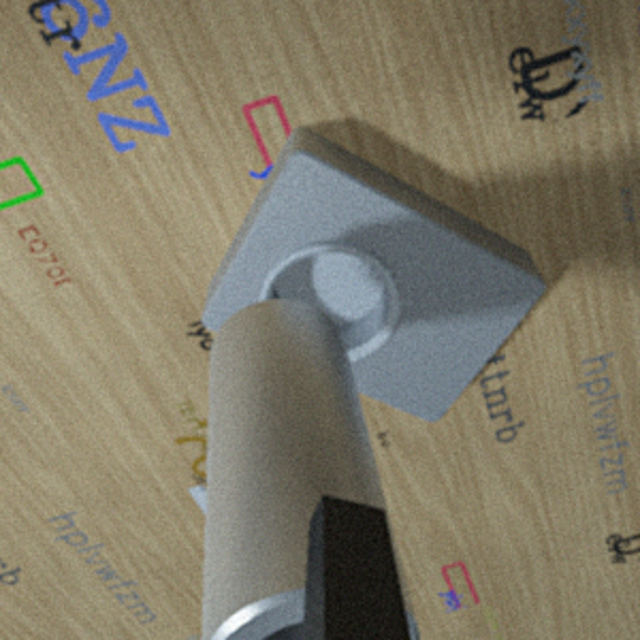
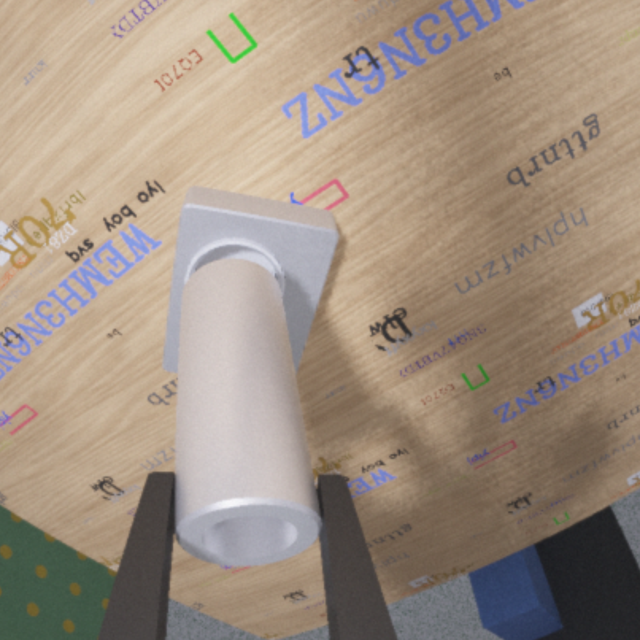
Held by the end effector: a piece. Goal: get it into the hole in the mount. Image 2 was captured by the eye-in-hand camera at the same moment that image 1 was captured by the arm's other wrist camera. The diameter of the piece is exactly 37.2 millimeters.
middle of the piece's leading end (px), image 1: (279, 358)
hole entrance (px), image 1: (331, 308)
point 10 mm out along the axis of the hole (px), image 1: (332, 325)
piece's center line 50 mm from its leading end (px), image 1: (293, 481)
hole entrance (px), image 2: (234, 286)
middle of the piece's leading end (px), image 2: (231, 300)
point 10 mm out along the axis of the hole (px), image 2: (233, 299)
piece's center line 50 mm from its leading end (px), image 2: (238, 401)
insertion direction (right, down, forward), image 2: [-0.07, -0.60, 0.80]
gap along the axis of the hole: 34.7 mm
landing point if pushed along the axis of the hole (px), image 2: (235, 254)
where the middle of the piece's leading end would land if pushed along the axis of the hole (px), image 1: (283, 293)

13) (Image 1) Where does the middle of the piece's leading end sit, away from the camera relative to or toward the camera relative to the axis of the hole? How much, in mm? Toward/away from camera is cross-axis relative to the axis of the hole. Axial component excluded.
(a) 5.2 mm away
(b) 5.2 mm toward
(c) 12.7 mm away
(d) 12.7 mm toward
b

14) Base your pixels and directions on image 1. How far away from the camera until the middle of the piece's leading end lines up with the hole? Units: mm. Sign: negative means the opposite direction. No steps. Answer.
5.2

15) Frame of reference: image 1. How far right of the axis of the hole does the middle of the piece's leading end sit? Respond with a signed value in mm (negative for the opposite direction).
-15.2

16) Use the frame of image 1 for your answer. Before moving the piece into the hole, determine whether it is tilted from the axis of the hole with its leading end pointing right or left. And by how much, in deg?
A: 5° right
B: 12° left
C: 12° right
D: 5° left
D

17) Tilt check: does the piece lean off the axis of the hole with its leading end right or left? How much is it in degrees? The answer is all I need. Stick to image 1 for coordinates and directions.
left, 5°

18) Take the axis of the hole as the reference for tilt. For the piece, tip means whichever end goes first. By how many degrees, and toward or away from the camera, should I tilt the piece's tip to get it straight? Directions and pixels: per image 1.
3 degrees, toward the camera.

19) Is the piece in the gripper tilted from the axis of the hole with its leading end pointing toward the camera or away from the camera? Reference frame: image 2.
toward

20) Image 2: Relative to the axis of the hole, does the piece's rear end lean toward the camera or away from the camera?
away
